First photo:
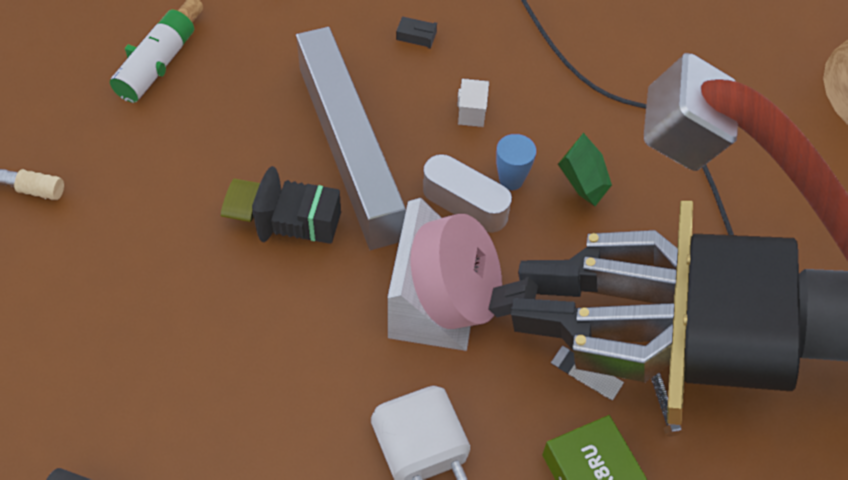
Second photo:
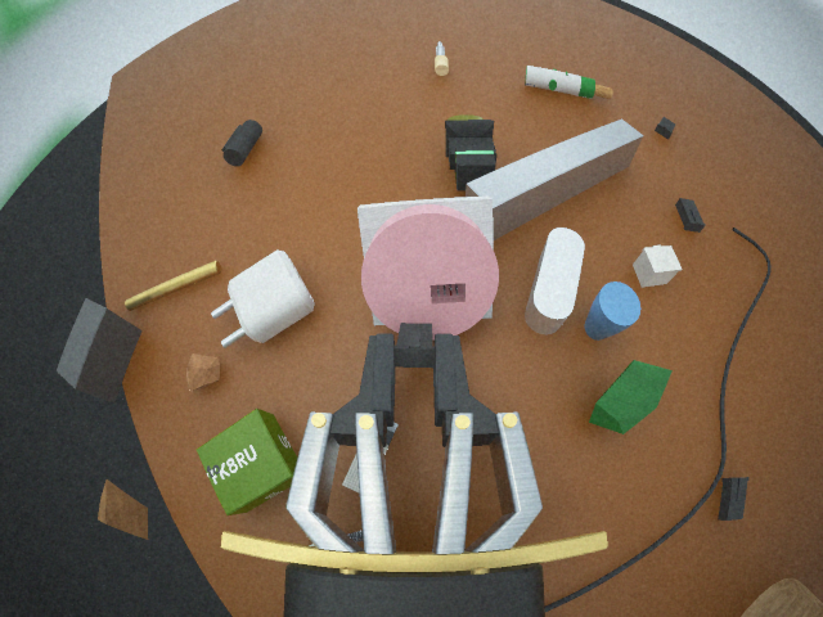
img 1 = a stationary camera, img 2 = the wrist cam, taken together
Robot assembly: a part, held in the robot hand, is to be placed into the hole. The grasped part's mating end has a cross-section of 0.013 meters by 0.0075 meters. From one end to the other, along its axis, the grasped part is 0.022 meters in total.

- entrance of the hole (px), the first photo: (479, 262)
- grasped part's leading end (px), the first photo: (494, 302)
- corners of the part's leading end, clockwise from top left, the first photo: (492, 287), (501, 296), (496, 317), (487, 309)
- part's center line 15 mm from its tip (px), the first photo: (519, 296)
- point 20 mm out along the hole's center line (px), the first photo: (514, 254)
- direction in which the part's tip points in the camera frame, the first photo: [-0.75, 0.24, 0.62]
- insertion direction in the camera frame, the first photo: [-0.80, 0.21, 0.56]
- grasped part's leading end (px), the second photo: (416, 331)
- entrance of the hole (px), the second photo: (448, 293)
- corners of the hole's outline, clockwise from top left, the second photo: (430, 285), (465, 283), (465, 301), (431, 304)
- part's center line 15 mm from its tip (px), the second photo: (414, 348)
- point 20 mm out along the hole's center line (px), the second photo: (452, 318)
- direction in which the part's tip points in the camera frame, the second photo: [0.04, -0.37, 0.93]
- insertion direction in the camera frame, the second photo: [0.01, -0.45, 0.89]
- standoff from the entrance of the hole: 0.6 mm
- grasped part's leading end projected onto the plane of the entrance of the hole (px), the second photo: (416, 330)
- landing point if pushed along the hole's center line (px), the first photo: (493, 302)
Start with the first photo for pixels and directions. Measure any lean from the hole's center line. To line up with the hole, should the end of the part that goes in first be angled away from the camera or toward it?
toward
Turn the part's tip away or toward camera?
toward
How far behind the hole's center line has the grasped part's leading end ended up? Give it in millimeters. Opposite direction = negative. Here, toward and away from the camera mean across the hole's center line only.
+4.3
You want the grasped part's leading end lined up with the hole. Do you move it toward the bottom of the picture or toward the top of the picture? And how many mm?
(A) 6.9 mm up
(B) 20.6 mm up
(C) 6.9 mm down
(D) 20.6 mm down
B
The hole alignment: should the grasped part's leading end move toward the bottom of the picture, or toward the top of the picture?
up
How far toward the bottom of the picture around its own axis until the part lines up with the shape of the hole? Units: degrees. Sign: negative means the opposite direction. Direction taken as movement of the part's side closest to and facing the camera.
+5
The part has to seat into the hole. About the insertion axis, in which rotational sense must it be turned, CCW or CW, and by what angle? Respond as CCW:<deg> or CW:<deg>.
CCW:5
